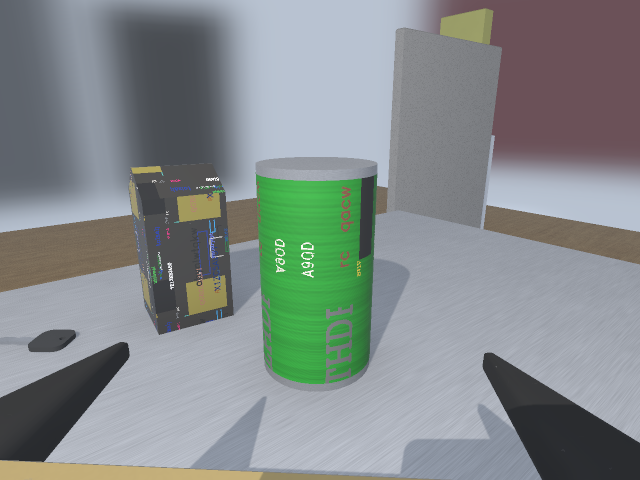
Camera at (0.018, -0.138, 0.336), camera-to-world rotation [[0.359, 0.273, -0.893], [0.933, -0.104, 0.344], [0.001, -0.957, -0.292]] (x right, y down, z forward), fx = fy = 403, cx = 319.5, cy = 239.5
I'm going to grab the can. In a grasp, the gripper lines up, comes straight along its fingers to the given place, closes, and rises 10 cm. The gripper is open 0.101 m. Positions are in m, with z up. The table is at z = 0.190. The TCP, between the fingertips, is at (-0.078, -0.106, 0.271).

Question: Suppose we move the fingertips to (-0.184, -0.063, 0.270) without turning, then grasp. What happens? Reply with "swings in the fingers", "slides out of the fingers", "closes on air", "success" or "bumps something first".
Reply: success
